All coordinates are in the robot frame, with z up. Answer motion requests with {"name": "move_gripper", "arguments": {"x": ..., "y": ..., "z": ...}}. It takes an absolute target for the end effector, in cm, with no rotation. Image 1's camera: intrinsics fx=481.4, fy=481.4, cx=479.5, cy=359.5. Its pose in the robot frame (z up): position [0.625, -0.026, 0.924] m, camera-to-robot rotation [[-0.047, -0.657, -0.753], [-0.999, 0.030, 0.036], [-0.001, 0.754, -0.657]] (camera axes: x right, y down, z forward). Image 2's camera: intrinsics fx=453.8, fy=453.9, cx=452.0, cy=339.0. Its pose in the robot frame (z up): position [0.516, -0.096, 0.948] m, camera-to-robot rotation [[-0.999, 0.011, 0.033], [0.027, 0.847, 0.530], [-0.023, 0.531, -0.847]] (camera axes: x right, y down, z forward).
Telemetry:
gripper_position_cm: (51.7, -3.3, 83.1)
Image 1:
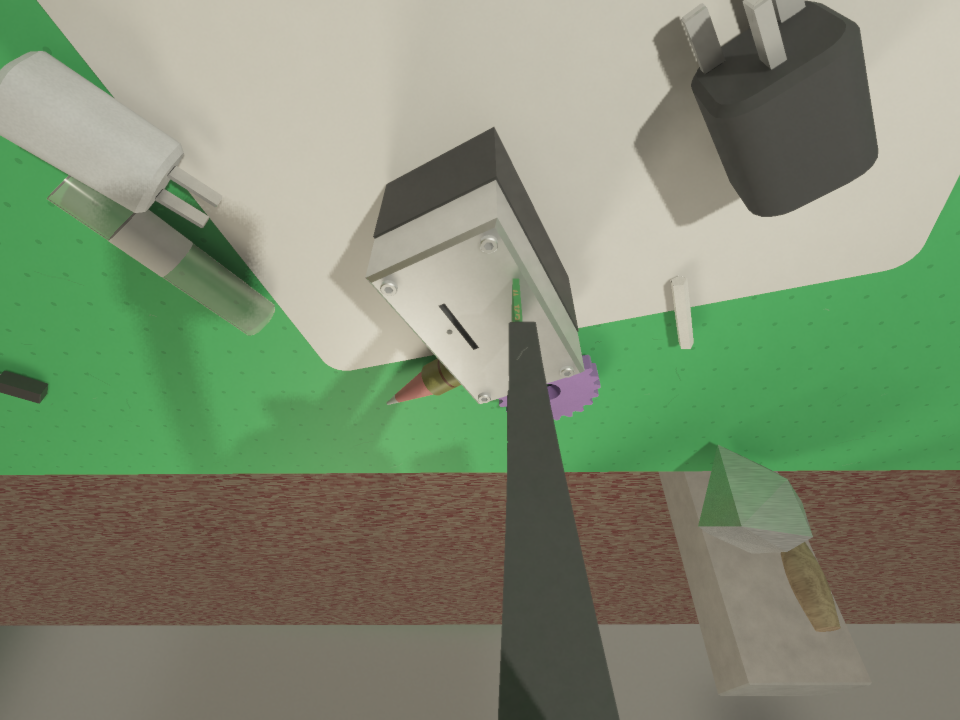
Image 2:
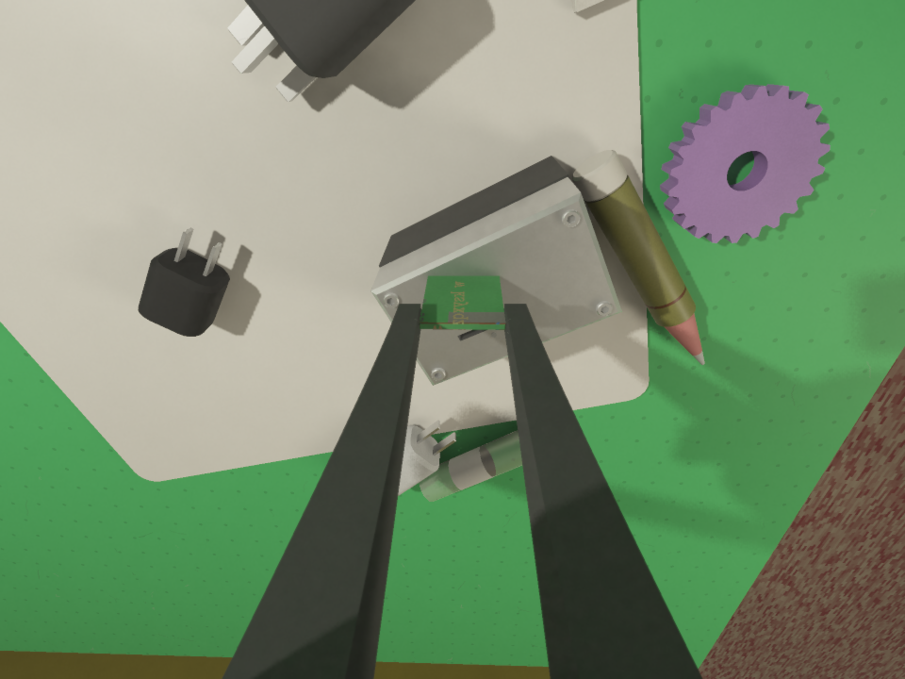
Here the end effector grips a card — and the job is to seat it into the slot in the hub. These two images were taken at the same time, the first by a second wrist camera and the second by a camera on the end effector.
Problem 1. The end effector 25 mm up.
{"name": "move_gripper", "arguments": {"x": 51.7, "y": -3.3, "z": 85.6}}
